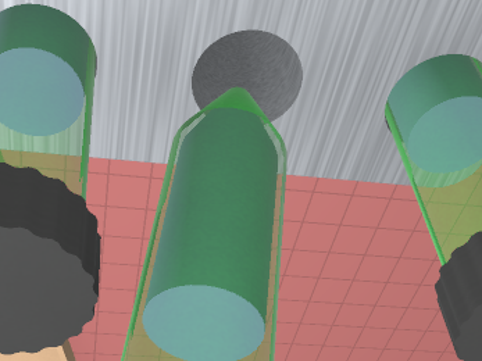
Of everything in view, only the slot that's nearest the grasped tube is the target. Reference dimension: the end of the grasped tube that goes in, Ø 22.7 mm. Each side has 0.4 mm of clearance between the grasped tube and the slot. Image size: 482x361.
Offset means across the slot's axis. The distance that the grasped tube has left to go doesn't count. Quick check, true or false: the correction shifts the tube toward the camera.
True
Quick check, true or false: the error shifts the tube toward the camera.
False
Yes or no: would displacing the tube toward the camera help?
Yes
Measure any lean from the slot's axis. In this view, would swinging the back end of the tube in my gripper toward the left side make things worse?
Yes
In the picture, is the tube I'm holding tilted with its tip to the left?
No
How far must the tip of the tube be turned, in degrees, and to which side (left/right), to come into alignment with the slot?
9.7 degrees, left
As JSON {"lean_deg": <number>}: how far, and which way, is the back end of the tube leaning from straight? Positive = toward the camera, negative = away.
{"lean_deg": 2.1}
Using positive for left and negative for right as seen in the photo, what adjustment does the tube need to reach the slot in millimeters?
-2.5 mm
